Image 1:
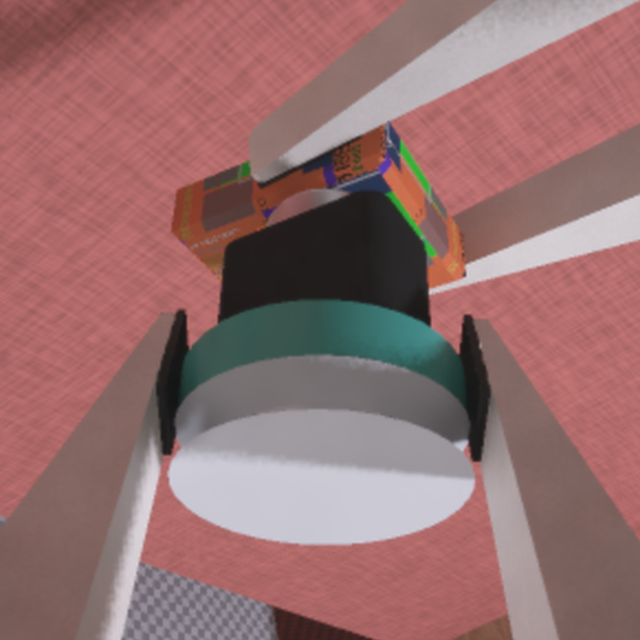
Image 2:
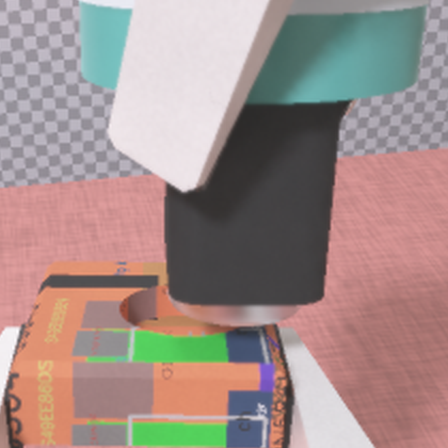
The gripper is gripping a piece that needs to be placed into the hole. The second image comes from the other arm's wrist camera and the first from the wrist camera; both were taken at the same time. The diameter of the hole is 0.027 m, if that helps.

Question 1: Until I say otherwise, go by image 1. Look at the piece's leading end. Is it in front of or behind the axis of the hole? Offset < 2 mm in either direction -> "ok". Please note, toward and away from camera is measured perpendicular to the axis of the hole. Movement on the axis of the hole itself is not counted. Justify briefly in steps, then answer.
Image 1: tip at (325, 227), hole at (311, 243)
Image 2: tip at (236, 299), hole at (186, 308)
Let g be the gap along the axis, d the offset away from image 1's camera, and s the offset to the right in image 1
s ≈ 2.9 mm
In image 1 it looks -3.7 mm out along the axis: 0.76 g + 0.65 d - 0.01 s = -3.7
In image 2 it looks 9.3 mm across the axis (right is positive): -0.88 d - 0.48 s = 9.3
Solving: g = 5.6 mm, d = -12.2 mm
Answer: in front
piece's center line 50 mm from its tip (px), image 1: (322, 422)
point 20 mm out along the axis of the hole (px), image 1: (309, 311)
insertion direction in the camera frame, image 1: [0.02, -0.82, 0.57]
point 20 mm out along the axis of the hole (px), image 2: (188, 211)
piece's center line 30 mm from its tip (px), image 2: (243, 139)
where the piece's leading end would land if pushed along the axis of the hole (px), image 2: (234, 326)
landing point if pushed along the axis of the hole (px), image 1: (325, 208)
